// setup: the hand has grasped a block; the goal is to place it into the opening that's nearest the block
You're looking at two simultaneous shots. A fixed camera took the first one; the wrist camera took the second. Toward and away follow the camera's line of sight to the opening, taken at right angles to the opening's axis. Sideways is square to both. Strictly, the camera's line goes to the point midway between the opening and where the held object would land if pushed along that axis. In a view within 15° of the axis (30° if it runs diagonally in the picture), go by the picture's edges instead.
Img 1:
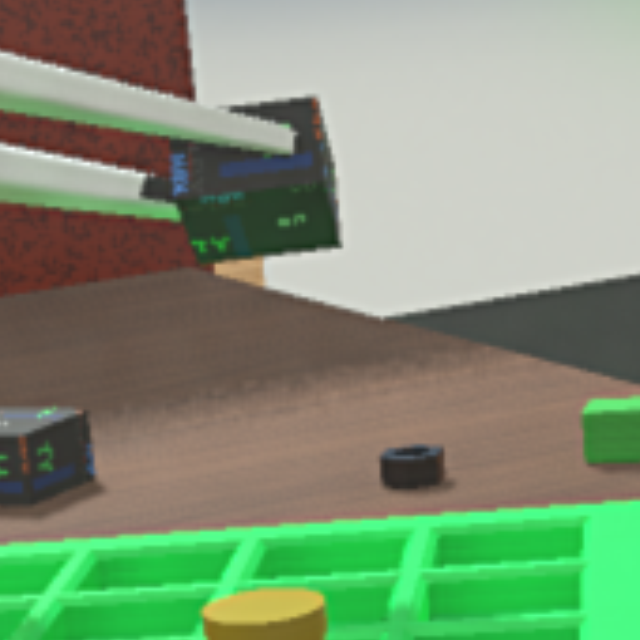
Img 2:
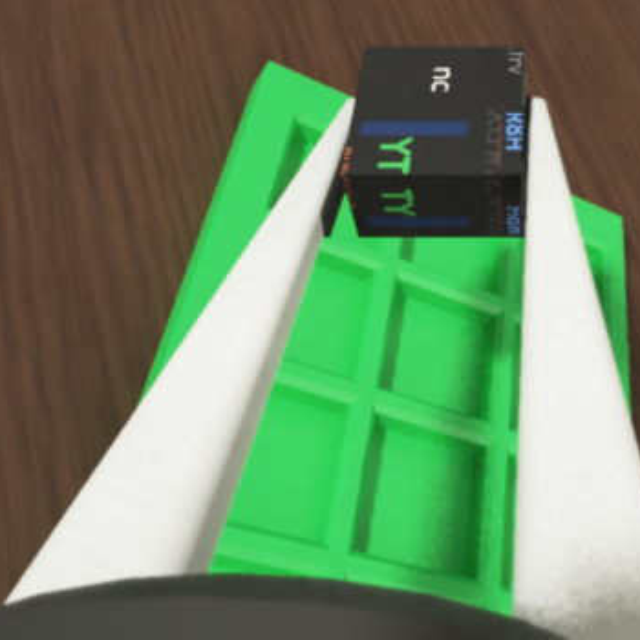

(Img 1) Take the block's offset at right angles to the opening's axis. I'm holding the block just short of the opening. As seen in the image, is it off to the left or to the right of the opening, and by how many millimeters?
To the left, 7.8 mm
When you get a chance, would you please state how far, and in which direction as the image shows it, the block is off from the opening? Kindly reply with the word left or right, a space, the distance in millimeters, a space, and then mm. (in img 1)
left 7.8 mm
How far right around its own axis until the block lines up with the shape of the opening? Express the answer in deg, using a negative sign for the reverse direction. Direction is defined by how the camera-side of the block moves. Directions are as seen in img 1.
-2
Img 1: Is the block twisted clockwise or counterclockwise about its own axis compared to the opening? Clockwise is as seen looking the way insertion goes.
Counterclockwise
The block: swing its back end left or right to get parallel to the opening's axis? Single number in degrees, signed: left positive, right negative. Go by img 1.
+1
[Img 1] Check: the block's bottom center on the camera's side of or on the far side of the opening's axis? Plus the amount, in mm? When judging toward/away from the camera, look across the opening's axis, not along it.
Far side, 1.3 mm
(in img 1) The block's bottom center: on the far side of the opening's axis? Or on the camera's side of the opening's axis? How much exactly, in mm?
Far side, 1.3 mm
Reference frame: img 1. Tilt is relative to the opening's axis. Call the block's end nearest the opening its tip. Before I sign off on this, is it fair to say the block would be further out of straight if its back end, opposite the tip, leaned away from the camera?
Yes
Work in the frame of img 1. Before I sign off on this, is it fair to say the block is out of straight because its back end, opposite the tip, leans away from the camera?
Yes
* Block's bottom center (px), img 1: (259, 224)
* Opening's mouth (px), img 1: (329, 553)
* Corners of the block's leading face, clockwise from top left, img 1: (173, 200), (324, 181), (342, 248), (198, 265)
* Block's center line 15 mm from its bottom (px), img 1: (255, 163)
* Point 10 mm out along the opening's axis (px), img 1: (324, 510)
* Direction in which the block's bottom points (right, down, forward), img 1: [0.07, 0.95, -0.30]
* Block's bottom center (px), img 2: (447, 171)
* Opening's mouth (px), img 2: (311, 299)
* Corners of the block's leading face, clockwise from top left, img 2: (378, 112), (526, 112), (523, 237), (358, 237)
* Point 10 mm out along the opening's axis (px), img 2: (327, 282)
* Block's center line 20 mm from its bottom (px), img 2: (438, 108)
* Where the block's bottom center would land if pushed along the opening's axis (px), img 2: (304, 325)
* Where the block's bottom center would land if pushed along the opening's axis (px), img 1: (294, 555)
